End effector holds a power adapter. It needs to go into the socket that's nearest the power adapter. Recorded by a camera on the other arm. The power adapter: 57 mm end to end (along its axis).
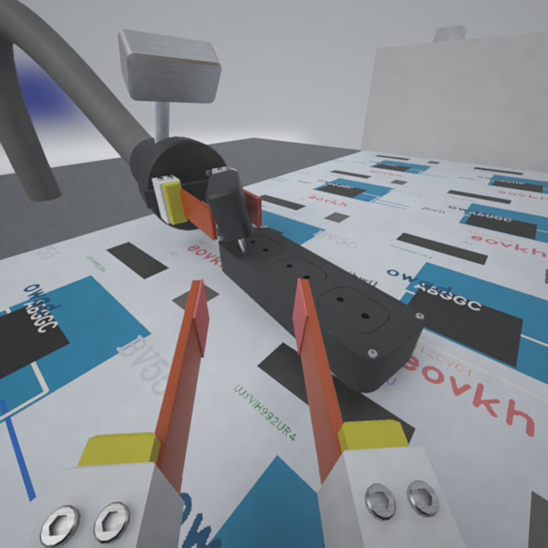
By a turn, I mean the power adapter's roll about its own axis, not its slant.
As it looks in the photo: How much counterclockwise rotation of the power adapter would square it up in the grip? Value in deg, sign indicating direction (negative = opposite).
31
